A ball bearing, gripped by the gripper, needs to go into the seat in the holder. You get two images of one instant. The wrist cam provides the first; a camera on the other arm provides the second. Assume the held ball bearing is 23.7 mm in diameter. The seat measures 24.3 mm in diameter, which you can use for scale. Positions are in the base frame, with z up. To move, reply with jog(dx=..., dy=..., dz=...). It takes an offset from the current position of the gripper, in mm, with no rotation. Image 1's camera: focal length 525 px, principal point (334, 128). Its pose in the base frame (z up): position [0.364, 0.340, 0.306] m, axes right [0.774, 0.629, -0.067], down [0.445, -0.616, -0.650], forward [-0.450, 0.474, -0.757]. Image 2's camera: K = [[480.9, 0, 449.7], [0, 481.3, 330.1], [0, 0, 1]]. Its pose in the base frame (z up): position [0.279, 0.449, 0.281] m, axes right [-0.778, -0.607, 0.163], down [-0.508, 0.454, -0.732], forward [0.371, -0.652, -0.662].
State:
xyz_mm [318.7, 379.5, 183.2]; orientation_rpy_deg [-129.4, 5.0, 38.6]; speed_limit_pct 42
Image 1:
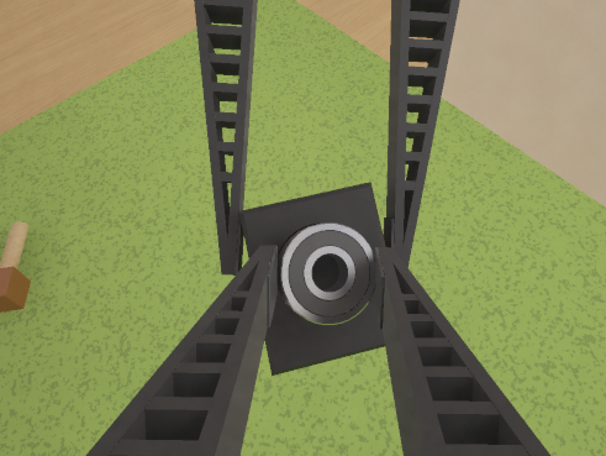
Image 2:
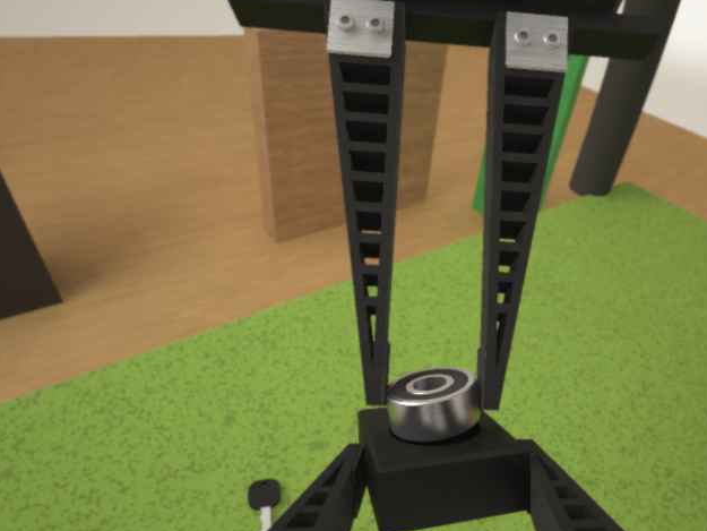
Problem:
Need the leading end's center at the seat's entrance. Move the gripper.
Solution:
jog(dx=-1.2, dy=0.9, dz=-2.1)

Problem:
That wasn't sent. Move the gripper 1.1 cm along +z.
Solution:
jog(dx=0.0, dy=0.0, dz=11.0)
